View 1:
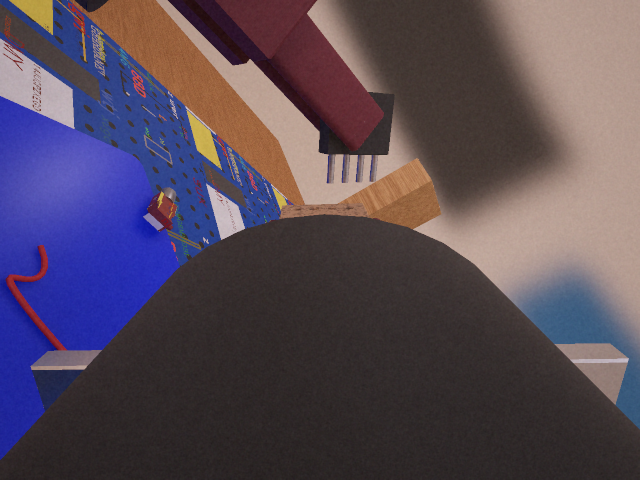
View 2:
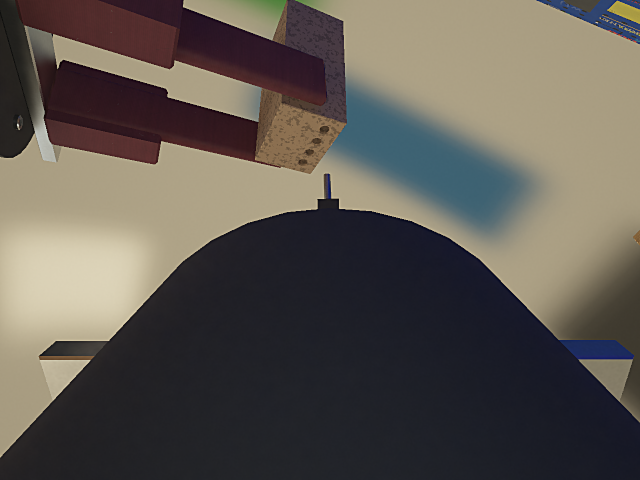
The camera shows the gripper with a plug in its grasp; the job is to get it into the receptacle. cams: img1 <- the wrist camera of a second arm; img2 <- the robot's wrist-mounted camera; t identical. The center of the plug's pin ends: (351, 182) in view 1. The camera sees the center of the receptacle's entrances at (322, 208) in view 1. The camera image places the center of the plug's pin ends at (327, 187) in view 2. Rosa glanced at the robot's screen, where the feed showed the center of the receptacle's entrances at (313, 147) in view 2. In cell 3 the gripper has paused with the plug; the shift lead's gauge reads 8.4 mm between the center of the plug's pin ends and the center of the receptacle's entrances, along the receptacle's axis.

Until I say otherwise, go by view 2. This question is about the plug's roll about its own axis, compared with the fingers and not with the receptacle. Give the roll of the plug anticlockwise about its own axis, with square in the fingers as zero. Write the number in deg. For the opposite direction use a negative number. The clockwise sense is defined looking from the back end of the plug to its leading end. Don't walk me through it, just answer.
0

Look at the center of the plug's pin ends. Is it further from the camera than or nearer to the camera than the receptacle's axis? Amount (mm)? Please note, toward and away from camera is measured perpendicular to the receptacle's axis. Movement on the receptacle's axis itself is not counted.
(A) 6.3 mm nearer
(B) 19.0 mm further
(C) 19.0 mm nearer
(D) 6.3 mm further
B

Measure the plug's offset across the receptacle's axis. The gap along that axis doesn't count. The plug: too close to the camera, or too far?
Too far

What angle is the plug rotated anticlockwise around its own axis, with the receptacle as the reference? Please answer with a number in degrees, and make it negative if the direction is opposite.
25

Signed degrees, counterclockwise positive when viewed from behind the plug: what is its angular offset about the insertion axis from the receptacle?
+25

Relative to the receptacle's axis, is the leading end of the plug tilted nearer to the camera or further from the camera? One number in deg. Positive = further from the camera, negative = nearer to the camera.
-5

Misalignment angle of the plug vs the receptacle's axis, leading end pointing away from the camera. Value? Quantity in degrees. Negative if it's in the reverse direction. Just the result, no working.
-5
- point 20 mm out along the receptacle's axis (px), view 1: (321, 164)
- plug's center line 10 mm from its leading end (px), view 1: (353, 161)
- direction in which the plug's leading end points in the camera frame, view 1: [-0.05, 0.95, 0.32]
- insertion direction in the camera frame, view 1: [0.02, 0.92, 0.38]
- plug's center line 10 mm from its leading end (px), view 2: (327, 207)
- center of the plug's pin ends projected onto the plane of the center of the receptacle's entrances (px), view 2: (326, 173)
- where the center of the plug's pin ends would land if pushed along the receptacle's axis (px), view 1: (351, 199)

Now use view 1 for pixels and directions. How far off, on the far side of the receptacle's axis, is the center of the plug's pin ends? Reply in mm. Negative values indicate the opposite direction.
14.6

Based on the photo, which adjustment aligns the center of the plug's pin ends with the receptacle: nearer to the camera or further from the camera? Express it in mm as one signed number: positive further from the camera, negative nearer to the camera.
-14.6
